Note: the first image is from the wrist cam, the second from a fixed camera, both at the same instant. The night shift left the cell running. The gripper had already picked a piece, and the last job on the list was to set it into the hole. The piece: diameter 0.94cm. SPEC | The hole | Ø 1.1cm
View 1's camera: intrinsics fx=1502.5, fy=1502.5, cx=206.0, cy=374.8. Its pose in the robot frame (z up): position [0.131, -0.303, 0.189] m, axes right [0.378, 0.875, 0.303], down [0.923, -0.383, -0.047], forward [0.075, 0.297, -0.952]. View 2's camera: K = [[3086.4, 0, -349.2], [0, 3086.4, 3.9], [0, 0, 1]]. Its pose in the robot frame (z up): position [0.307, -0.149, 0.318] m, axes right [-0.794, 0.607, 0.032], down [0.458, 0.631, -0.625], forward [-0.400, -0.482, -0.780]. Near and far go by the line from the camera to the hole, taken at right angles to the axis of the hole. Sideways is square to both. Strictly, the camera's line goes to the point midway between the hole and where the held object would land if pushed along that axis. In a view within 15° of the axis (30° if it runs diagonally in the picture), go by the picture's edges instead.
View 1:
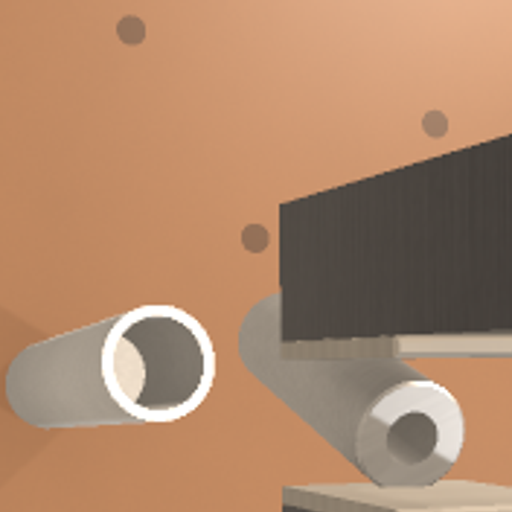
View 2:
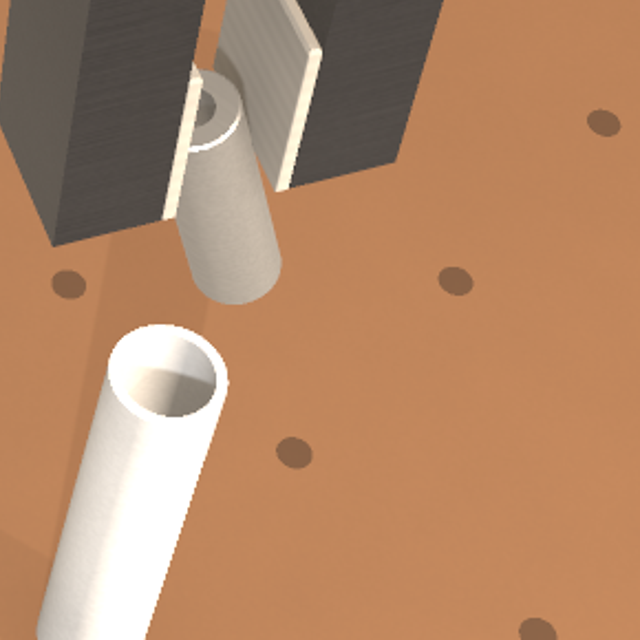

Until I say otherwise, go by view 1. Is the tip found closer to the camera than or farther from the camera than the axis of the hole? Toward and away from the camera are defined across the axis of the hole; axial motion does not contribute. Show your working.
View 1: tip at (283, 338), hole at (158, 363)
View 2: tip at (236, 265), hole at (168, 375)
Let g be the gap along the axis, d the offset away from view 1's camera, and s the offset downward in view 1
s ≈ 0.0 mm
In view 1 it looks 12.5 mm out along the axis: 0.28 g + 0.96 d = 12.5
In view 2 it looks 13.1 mm out along the axis: 0.55 g - 0.58 d - 0.6 s = 13.1
Solving: g = 28.7 mm, d = 4.6 mm
Final answer: farther
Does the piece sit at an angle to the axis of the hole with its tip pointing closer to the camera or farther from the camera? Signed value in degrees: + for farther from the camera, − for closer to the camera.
5
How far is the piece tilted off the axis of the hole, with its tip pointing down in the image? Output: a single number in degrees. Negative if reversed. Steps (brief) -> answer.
Tip at (283, 338)
30 mm back along its center line: (404, 432)
If it were straight, that would be at (416, 312)
The difference has a component of 116.4 px down in the image
At about 12.54 px/mm, that's 116.4 / 12.54 = 9.3 mm
Its rear end leans asin(9.3 / 30) = 18° that way, so its tip points up in the image
Final answer: -18
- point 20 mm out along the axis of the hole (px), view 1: (211, 352)
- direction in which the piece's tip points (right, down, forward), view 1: [-0.28, -0.27, 0.92]
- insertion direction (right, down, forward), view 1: [-0.30, 0.05, 0.95]
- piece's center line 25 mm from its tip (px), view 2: (202, 142)
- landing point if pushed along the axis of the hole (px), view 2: (190, 407)
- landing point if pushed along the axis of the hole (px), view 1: (197, 355)
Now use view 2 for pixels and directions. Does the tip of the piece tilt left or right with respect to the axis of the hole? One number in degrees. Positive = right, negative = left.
16
